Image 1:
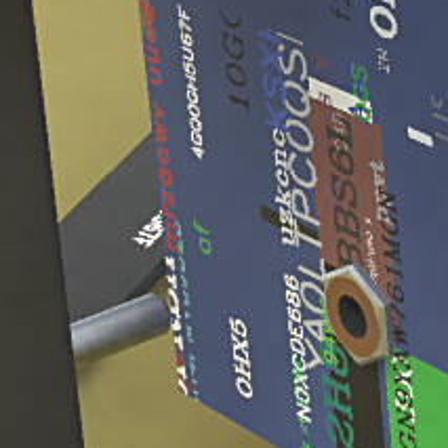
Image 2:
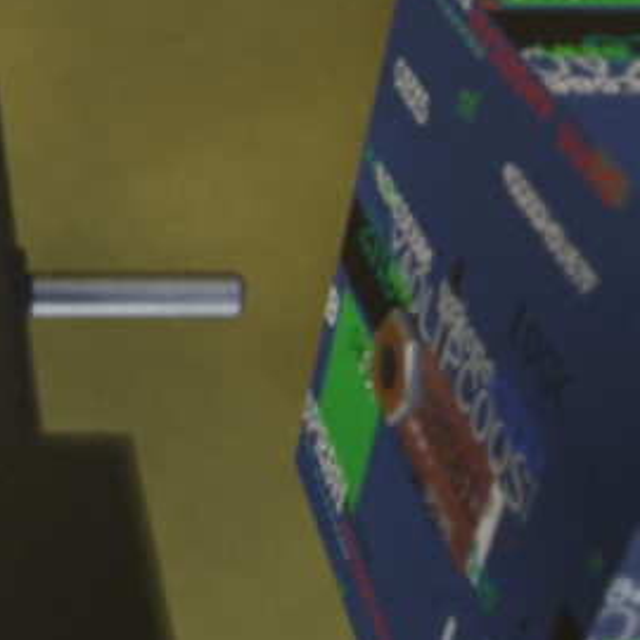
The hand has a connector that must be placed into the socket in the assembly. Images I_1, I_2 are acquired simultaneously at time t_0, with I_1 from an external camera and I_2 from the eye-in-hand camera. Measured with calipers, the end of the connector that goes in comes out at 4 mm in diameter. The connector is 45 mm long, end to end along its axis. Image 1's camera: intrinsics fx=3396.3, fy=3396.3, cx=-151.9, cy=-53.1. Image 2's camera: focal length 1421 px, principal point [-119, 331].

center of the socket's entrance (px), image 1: [352, 316]
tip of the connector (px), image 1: [162, 311]
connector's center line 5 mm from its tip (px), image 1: [118, 329]
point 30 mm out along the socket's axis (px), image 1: [85, 424]
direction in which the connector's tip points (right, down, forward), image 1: [0.86, -0.27, 0.44]
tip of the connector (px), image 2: [241, 294]
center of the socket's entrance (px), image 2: [388, 366]
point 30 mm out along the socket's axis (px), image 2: [46, 365]
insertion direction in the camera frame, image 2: [1.00, 0.00, -0.01]
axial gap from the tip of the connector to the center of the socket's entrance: 15 mm
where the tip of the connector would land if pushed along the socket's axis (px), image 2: [420, 295]
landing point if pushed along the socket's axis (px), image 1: [289, 262]
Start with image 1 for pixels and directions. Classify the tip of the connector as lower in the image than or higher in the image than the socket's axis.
higher
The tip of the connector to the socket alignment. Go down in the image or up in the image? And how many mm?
7 mm down
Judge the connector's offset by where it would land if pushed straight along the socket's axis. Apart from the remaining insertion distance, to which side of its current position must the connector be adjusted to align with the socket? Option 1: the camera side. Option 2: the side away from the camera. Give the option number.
1
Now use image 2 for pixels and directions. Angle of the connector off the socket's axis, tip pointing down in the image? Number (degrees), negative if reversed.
0
